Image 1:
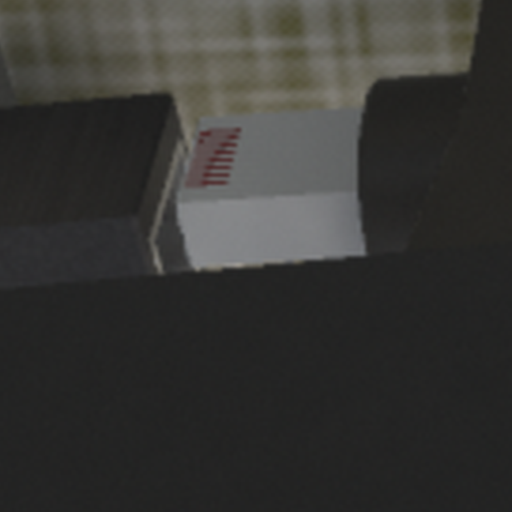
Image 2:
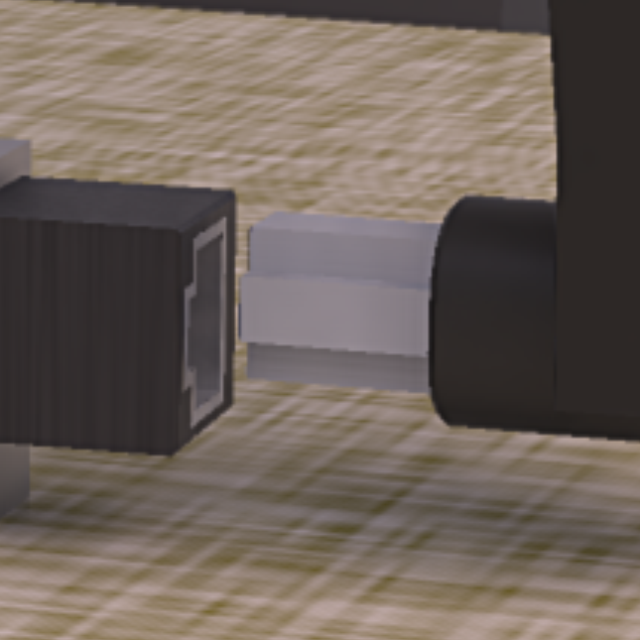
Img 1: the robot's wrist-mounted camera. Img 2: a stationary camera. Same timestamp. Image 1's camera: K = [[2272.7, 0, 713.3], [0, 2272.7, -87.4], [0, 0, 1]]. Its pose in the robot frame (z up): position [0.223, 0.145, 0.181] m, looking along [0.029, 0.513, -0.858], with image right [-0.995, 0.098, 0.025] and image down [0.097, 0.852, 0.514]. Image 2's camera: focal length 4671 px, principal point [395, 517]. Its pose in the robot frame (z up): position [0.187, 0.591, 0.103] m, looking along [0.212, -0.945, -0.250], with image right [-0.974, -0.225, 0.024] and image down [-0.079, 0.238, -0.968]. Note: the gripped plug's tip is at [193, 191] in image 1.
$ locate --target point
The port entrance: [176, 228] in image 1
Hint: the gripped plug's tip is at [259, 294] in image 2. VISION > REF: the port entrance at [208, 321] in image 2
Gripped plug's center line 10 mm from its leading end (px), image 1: [313, 183]
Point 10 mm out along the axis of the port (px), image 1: [294, 217]
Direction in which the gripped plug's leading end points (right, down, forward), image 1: [-1.00, 0.07, 0.01]
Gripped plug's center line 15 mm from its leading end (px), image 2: [451, 309]
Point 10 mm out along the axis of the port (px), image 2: [338, 330]
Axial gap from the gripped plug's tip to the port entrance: 2.7 mm
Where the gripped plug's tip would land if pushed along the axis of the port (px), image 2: [224, 292]
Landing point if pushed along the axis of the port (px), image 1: [161, 194]
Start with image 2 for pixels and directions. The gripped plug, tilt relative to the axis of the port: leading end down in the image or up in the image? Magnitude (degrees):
0°
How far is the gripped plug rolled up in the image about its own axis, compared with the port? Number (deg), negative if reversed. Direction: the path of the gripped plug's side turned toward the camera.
0
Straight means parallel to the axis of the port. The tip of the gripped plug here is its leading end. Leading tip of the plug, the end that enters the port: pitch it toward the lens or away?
Toward the lens
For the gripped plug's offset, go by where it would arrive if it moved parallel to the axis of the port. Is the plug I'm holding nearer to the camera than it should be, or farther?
It's farther than it should be.
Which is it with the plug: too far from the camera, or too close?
Too far from the camera, 4.3 mm.
